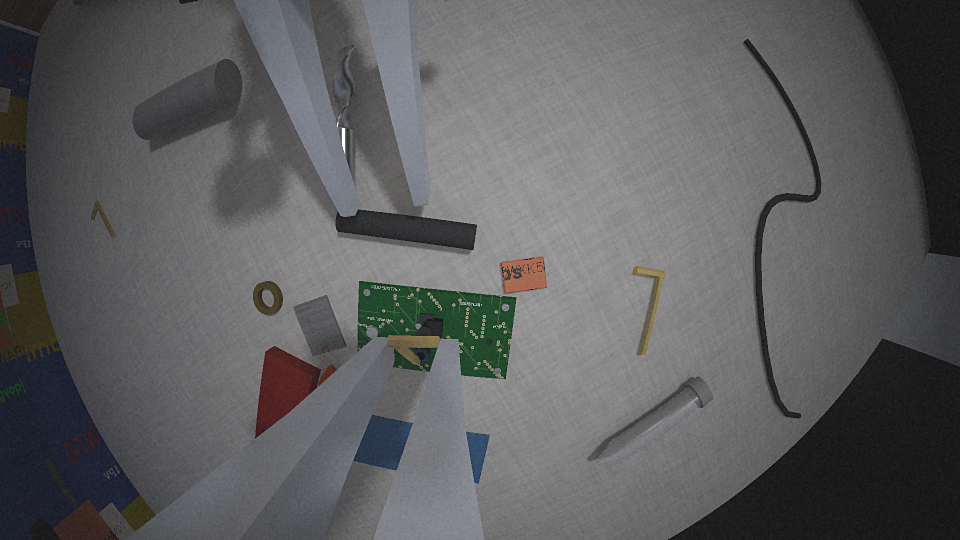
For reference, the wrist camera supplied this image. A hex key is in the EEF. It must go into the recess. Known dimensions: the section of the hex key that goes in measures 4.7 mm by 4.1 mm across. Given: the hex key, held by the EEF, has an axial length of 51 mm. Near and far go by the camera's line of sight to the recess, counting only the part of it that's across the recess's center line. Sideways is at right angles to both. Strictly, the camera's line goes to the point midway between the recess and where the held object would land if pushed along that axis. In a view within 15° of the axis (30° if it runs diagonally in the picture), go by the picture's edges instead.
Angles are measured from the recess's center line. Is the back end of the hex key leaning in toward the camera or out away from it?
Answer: toward
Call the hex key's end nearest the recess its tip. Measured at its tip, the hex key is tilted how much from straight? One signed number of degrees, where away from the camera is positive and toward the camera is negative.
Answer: +29°
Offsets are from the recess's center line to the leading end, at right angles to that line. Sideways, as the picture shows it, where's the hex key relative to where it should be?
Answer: Too far left
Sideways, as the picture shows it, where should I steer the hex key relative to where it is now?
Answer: Further right
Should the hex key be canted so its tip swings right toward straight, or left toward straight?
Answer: Left
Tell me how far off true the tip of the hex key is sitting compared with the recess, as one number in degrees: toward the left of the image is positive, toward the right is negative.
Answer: -12°
